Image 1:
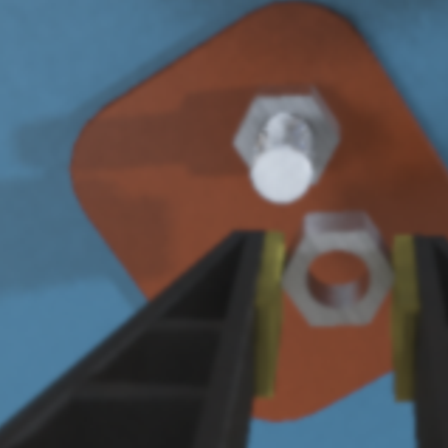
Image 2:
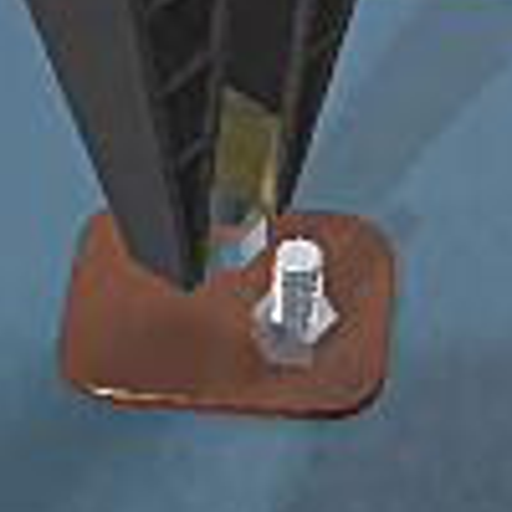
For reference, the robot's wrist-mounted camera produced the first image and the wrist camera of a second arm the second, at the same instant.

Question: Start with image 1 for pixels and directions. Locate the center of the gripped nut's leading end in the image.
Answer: x=337, y=256
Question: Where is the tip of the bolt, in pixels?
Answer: x=281, y=175
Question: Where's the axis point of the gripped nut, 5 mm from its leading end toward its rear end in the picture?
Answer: x=338, y=279
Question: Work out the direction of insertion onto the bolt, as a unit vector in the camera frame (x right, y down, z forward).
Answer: [0.08, -0.35, 0.94]
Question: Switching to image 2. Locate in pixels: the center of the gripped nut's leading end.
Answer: x=222, y=242
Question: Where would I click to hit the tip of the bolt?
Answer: x=298, y=254
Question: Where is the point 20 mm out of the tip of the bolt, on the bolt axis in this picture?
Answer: x=307, y=135
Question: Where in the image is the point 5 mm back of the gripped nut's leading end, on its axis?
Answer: x=221, y=214
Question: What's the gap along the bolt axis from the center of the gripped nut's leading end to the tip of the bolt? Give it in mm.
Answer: 2 mm
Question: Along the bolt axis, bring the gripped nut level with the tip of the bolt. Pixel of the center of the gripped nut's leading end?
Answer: x=222, y=251
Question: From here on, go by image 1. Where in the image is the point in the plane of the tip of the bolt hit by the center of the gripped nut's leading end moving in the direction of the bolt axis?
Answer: x=337, y=250
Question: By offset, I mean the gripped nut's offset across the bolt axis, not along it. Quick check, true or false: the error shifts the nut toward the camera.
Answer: False
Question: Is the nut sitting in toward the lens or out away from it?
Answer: out
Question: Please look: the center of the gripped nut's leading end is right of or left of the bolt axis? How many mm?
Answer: 6 mm right
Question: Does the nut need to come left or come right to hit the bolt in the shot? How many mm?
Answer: Left, 6 mm
